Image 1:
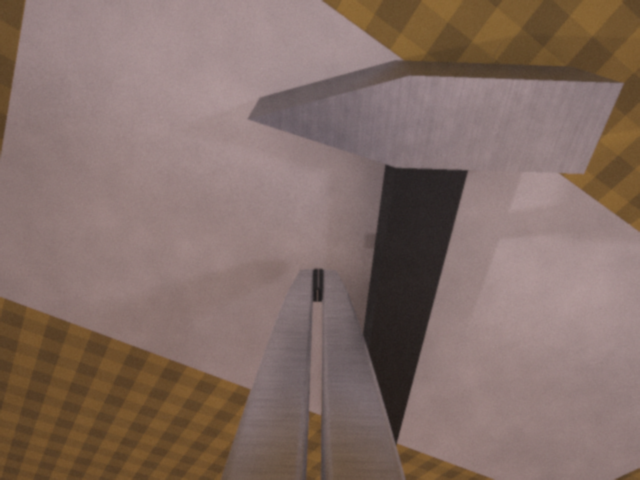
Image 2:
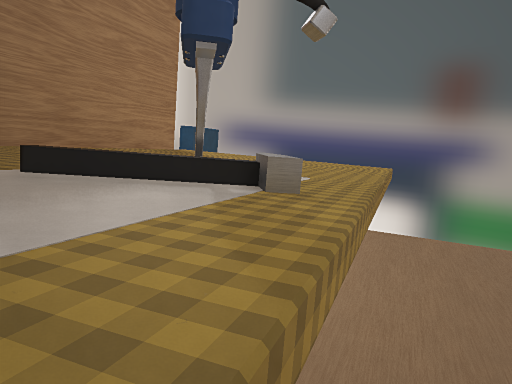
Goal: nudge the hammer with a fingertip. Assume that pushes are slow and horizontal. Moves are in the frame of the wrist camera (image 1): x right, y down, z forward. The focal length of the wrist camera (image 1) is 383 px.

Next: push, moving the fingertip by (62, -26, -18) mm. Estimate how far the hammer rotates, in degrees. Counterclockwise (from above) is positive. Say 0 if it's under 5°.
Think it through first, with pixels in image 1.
The push goes from (318, 274) to (466, 215).
In image 1, it goes mostly right.
The center of mass is at (439, 146). Projected to the push's height, it's at (443, 152).
The push's line passes below the center of mass.
Pushing right, below the center of mass, turns it counterclockwise.
Answer: 37
